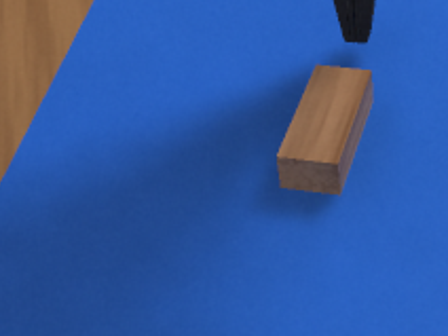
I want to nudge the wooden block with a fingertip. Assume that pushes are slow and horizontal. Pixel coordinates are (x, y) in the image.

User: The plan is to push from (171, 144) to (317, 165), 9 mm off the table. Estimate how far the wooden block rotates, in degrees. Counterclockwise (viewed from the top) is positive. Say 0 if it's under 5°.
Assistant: 31
